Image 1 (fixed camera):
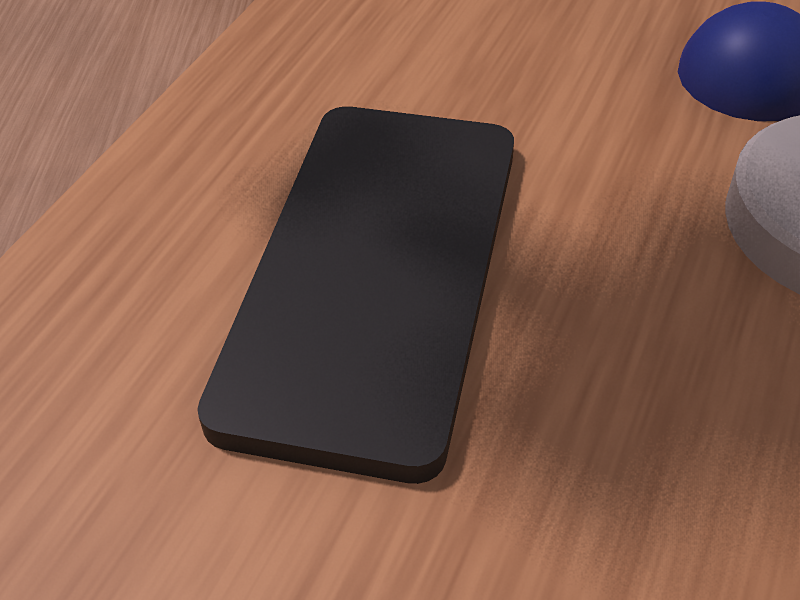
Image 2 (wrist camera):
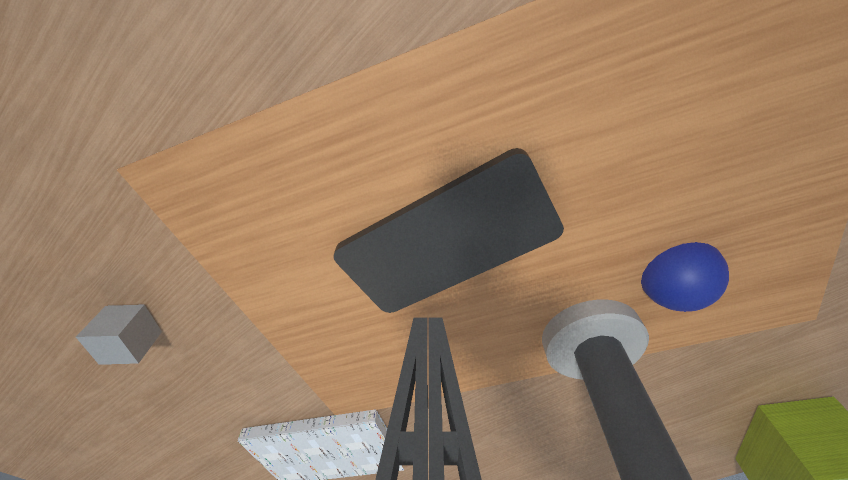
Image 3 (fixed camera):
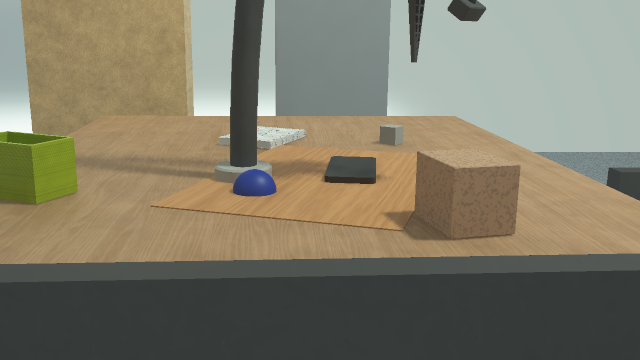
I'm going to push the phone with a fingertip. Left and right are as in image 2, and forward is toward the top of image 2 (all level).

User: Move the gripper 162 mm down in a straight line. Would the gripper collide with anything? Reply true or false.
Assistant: false
